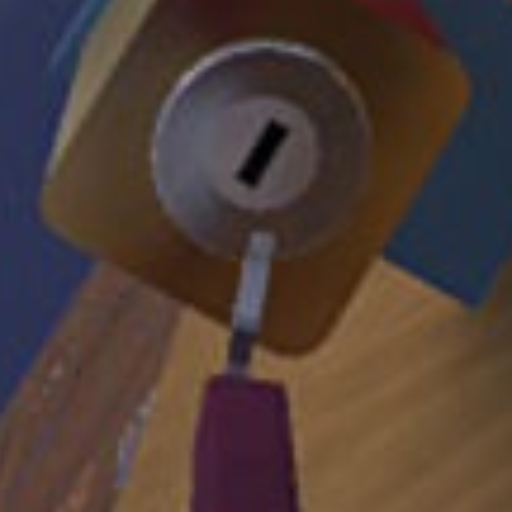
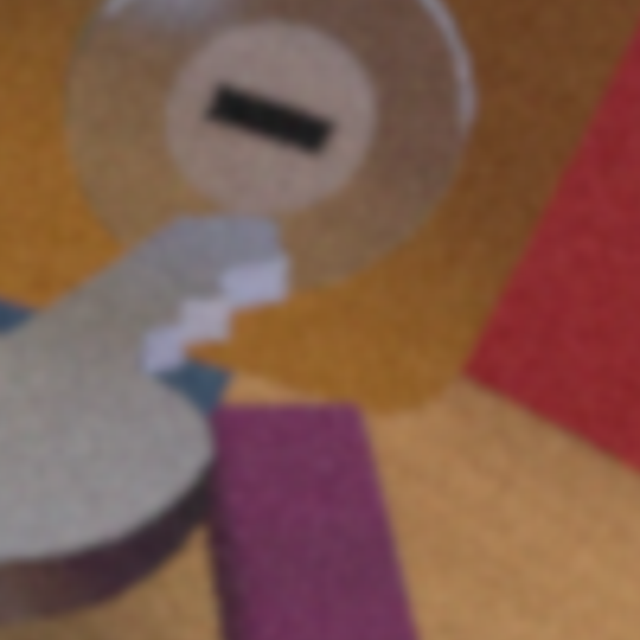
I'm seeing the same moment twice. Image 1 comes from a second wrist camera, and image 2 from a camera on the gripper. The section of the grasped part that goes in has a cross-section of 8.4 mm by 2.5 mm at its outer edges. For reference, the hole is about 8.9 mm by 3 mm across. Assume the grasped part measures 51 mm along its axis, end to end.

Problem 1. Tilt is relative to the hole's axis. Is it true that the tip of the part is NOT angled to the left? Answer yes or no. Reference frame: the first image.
yes
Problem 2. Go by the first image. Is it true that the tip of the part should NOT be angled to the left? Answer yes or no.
no
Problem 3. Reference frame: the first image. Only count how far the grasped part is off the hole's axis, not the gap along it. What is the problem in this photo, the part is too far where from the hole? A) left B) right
A
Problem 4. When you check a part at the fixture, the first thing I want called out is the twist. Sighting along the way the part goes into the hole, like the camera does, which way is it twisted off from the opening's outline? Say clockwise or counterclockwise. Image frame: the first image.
counterclockwise
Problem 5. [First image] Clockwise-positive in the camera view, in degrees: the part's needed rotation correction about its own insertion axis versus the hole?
20°
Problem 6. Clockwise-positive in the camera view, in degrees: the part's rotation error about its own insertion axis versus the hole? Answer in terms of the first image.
-20°
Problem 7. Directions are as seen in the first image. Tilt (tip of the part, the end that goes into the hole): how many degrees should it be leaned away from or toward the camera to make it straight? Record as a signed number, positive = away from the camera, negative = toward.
28°
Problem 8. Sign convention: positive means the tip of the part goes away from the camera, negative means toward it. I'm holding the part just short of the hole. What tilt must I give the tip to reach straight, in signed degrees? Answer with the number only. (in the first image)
28
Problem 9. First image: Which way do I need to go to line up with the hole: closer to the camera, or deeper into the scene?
Closer to the camera.
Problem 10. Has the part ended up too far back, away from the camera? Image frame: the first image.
Yes
